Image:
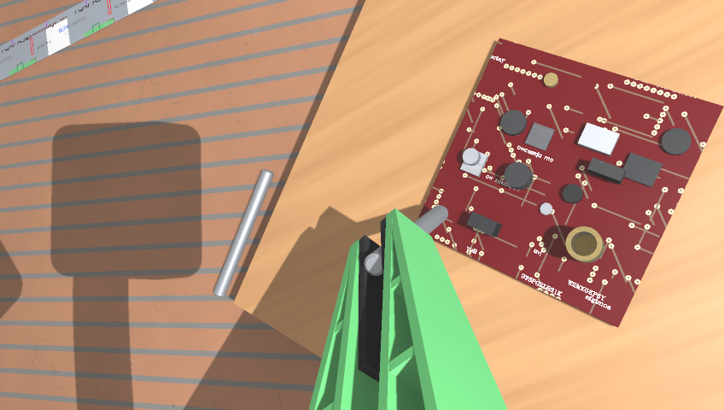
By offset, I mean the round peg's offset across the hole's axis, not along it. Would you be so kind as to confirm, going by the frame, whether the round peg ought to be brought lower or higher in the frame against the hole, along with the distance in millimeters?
Lower, 10.6 mm
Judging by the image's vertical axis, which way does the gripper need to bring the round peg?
Down
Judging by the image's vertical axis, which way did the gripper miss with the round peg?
Up
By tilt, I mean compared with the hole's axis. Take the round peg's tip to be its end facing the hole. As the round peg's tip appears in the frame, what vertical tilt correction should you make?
Tip tilted down
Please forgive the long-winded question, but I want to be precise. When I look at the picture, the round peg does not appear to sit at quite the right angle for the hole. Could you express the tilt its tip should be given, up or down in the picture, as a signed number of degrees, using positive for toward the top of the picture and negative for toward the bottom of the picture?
-18.6°
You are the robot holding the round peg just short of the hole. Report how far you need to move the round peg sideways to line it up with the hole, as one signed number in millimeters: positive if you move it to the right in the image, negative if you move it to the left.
+41.0 mm
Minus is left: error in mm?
-41.0 mm
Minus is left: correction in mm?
41.0 mm
